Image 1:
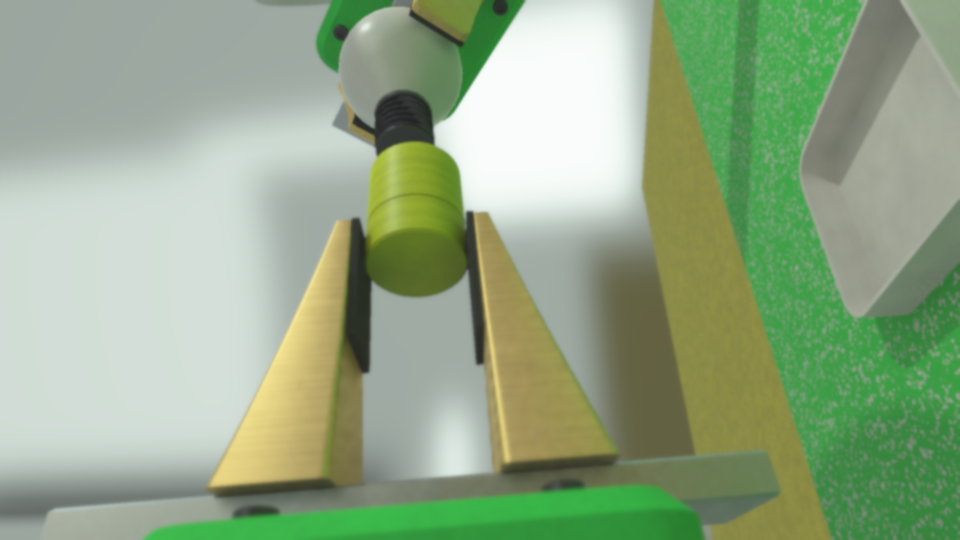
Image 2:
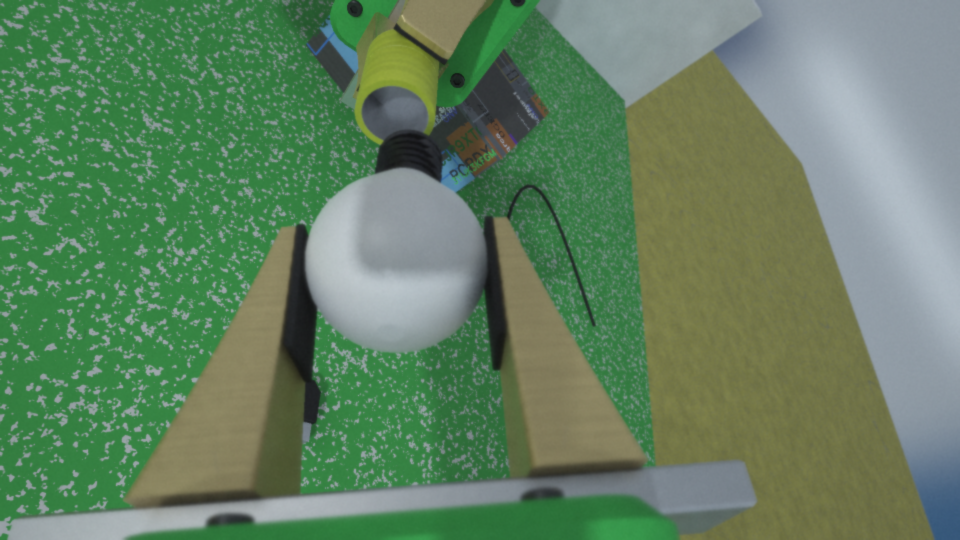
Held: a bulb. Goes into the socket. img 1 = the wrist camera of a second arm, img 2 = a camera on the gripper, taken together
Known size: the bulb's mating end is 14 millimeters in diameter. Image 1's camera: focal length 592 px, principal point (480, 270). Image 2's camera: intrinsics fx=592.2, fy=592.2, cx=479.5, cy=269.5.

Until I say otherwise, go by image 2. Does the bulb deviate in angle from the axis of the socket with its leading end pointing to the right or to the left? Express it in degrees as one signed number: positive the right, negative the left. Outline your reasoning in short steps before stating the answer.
Leading end at (410, 155)
30 mm back along its center line: (399, 253)
If it were straight, that would be at (399, 257)
The difference has a component of 0.8 px to the left
At about 5.58 px/mm, that's 0.8 / 5.58 = 0.1 mm
Its rear end leans asin(0.1 / 30) = 0° that way
Final answer: 0
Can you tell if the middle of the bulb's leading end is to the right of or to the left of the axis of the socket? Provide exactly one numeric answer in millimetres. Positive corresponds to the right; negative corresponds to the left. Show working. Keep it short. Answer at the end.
Leading end at (410, 155), socket at (395, 115)
Gap along the axis ≈ 14.7 mm
Pushed straight in, it lands at (415, 116)
Its miss has a component of 20.0 px to the right
Scale that way ≈ 4.37 px/mm
Offset = 20.0 / 4.37 = 4.6 mm
Final answer: 4.6
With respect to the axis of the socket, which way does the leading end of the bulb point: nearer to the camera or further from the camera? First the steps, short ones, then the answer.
Leading end at (410, 155)
30 mm back along its center line: (399, 253)
If it were straight, that would be at (399, 257)
The difference has a component of 4.4 px nearer to the camera
At about 3.75 px/mm, that's 4.4 / 3.75 = 1.2 mm
Its rear end leans asin(1.2 / 30) = 2° that way, so its leading end points further from the camera
Final answer: further
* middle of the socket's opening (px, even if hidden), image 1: (415, 179)
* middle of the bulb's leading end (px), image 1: (405, 151)
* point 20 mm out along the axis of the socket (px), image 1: (414, 122)
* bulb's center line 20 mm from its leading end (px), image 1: (402, 100)
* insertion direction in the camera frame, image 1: [0.08, 0.75, -0.66]
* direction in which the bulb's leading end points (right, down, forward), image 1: [0.12, 0.76, -0.64]
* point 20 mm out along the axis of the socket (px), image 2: (386, 170)
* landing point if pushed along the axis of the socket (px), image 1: (405, 194)
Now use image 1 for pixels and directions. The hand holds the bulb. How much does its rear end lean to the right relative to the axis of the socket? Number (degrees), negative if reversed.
-2
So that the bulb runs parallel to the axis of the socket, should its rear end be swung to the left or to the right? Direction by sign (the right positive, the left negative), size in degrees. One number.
2
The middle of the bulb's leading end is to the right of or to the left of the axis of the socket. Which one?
left
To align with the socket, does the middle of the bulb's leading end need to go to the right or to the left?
right
